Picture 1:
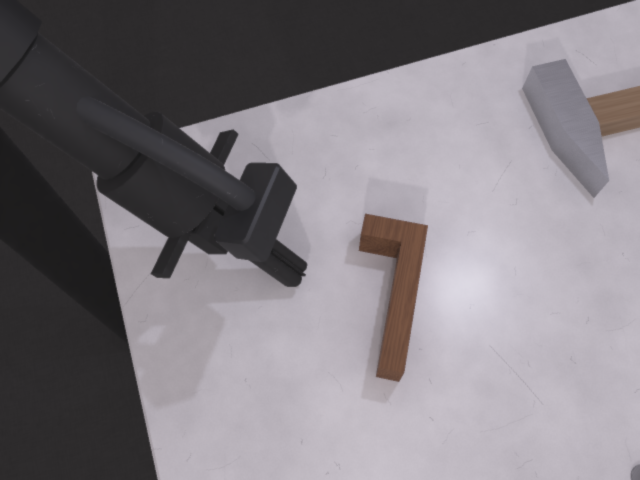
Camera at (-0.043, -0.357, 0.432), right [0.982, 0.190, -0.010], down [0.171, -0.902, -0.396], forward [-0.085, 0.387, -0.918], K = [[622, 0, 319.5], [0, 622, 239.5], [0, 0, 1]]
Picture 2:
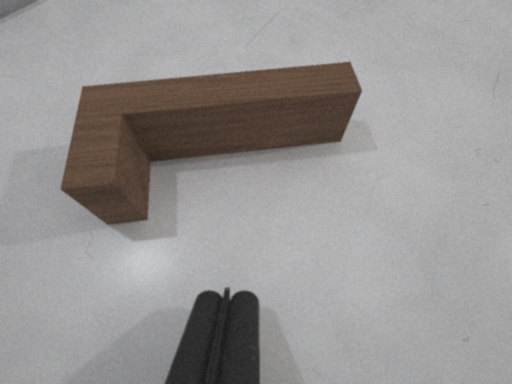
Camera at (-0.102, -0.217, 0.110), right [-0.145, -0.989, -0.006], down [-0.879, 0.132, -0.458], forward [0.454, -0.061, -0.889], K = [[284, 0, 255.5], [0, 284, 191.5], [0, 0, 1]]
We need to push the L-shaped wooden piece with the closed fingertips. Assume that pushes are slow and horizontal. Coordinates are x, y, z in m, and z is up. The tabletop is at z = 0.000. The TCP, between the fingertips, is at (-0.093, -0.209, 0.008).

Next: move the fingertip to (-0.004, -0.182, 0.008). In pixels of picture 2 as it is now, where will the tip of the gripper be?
(151, 118)

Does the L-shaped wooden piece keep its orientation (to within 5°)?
No.
